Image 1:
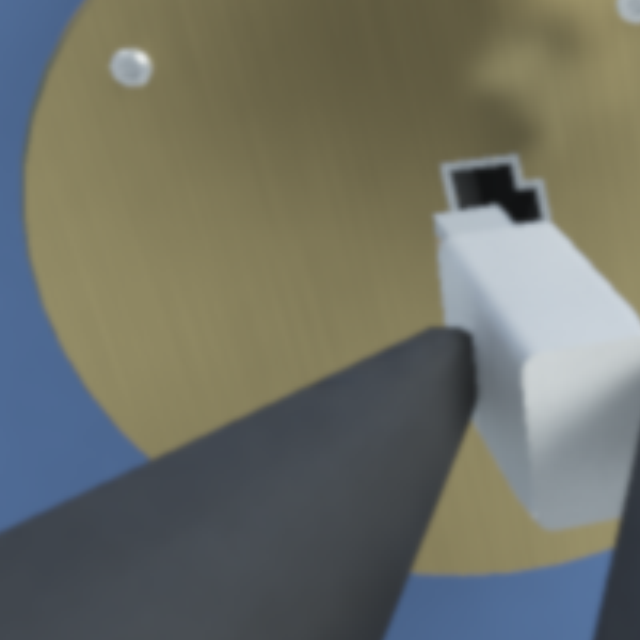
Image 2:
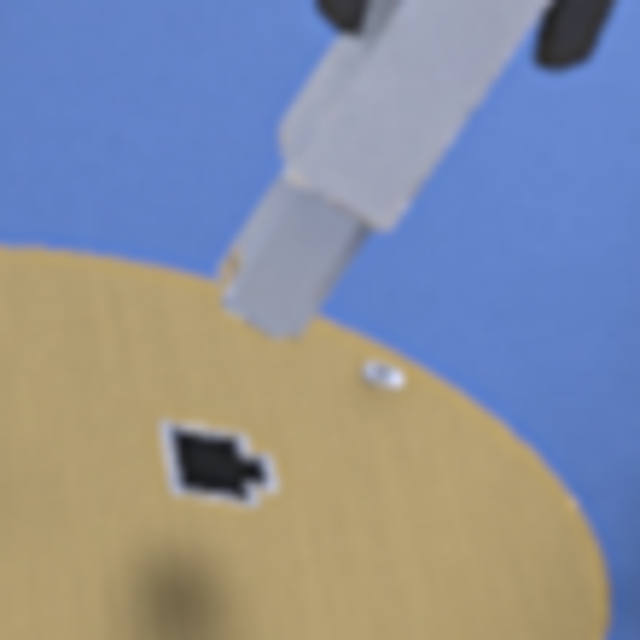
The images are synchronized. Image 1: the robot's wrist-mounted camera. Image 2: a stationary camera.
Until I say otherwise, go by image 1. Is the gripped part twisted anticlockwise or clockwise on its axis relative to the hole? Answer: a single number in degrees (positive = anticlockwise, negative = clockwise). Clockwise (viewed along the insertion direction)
-6

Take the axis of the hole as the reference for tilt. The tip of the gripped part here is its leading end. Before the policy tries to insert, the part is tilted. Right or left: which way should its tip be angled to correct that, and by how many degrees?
Right, 16 degrees

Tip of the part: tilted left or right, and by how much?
Left by 16°

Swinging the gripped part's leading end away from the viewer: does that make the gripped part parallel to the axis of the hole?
no

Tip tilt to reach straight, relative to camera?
14° toward the camera.

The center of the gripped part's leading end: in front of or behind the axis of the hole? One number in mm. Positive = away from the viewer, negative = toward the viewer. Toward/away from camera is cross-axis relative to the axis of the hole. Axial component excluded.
-2.6
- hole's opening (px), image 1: (490, 214)
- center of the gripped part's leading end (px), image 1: (470, 263)
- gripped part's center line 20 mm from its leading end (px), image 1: (516, 325)
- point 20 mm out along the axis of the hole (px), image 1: (473, 300)
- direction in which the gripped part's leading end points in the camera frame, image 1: [-0.36, -0.32, 0.87]
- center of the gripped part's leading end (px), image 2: (247, 305)
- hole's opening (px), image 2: (209, 464)
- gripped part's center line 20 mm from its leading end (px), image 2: (360, 139)
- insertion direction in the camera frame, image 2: [-0.13, 0.86, 0.49]
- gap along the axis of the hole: 16.9 mm
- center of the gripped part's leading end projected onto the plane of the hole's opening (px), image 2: (206, 449)
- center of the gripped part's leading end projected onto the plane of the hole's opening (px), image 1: (485, 192)

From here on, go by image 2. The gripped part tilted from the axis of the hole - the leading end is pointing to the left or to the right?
left

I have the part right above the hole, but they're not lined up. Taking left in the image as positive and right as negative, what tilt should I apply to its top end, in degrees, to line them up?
18°
